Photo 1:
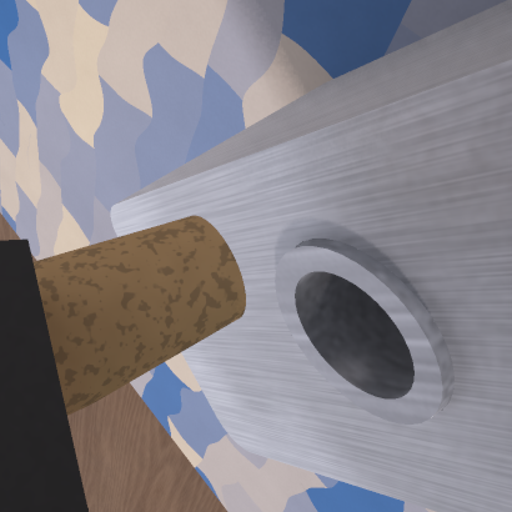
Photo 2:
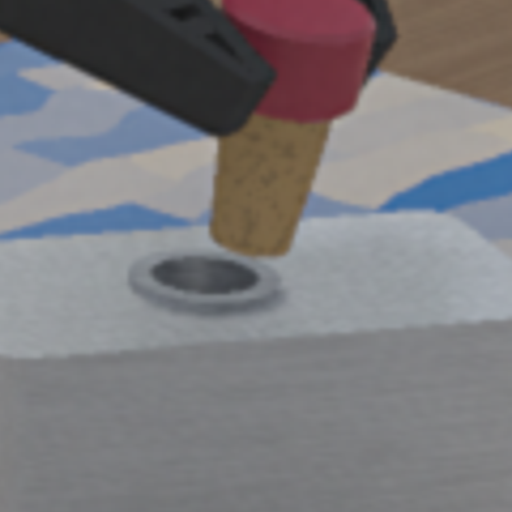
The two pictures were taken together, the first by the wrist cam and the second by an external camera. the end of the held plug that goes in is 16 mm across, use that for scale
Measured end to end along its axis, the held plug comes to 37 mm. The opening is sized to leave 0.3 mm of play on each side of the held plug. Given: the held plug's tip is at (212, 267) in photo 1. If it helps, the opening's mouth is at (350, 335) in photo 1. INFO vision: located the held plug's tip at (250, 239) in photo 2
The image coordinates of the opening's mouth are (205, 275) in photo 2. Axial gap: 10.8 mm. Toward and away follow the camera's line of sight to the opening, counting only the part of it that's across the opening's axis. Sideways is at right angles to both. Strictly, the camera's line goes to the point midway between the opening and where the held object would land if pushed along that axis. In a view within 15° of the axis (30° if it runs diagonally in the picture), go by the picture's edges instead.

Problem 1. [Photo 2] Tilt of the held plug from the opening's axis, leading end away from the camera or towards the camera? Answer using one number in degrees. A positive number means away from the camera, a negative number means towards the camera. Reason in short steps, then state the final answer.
If it were straight, the held plug would be seen about 71° from end-on
It's seen about 66° from end-on
Its rear end leans 71 - 66 = 5° towards the camera, so its leading end points away from the camera
Answer: 5
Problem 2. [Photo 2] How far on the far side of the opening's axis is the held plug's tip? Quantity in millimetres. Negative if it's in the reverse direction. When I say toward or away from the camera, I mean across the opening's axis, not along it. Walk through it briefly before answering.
Photo 2: leading end at (250, 239), opening at (205, 275)
Photo 1: leading end at (212, 267), opening at (350, 335)
Let g be the gap along the axis, d the offset away from photo 2's camera, and s the offset to the right in photo 2
s ≈ 6.3 mm
In photo 2 it looks 5.7 mm out along the axis: 0.94 g + 0.34 d = 5.7
In photo 1 it looks -13.9 mm across the axis (down is positive): 0.7 d - 0.72 s = -13.9
Solving: g = 10.9 mm, d = -13.4 mm
Answer: -13.4
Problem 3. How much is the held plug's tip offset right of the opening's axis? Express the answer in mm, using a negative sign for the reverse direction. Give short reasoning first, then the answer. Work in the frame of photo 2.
Leading end at (250, 239), opening at (205, 275)
Gap along the axis ≈ 10.8 mm
Pushed straight in, it lands at (245, 308)
Its miss has a component of 42.3 px right
Scale that way ≈ 6.69 px/mm
Offset = 42.3 / 6.69 = 6.3 mm
Answer: 6.3
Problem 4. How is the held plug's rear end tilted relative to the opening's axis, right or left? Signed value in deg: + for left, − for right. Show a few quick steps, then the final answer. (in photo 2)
Leading end at (250, 239)
30 mm back along its center line: (289, 52)
If it were straight, that would be at (264, 42)
The difference has a component of 26.0 px right
At about 6.95 px/mm, that's 26.0 / 6.95 = 3.7 mm
Its rear end leans asin(3.7 / 30) = 7° that way, so its leading end points left
Answer: -7
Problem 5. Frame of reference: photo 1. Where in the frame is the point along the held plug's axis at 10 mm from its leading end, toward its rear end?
(132, 301)
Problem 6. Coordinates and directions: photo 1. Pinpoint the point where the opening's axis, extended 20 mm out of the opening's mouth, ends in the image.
(214, 430)
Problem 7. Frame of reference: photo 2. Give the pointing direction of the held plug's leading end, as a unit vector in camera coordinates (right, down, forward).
[-0.18, 0.86, 0.48]
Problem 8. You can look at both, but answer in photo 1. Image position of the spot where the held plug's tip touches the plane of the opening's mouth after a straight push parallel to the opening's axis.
(286, 221)
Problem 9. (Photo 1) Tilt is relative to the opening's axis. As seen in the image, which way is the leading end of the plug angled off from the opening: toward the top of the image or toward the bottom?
bottom
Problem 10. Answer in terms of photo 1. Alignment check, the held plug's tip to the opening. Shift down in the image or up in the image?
down
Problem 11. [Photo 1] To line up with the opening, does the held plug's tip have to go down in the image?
yes
